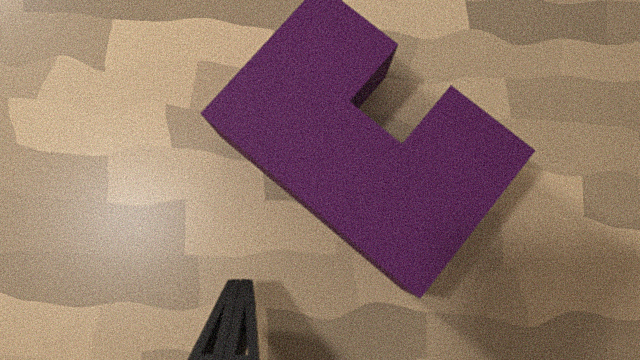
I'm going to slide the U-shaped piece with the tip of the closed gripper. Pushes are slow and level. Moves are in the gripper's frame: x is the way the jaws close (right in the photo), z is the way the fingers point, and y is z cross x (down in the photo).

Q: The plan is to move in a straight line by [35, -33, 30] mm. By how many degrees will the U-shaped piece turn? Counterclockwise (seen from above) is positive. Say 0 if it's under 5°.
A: 0

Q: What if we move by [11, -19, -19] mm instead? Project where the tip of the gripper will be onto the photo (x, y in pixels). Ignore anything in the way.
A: [272, 300]

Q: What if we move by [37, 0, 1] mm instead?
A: [378, 292]
